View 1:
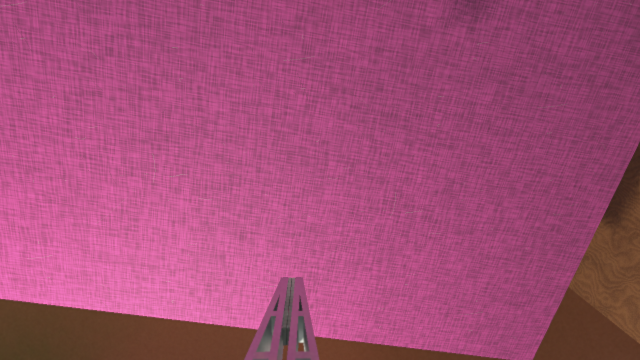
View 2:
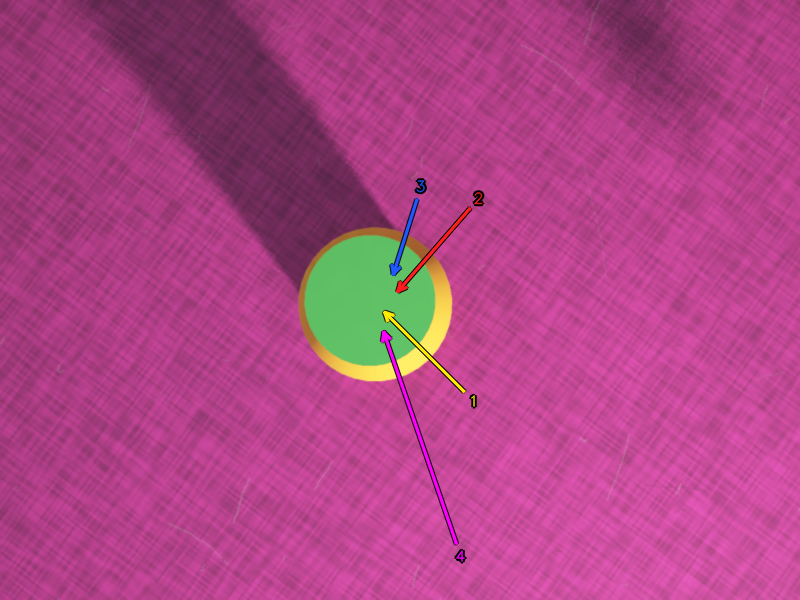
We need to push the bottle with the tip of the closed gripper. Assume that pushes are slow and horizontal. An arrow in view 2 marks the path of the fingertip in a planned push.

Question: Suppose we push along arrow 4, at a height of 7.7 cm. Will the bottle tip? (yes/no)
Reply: yes
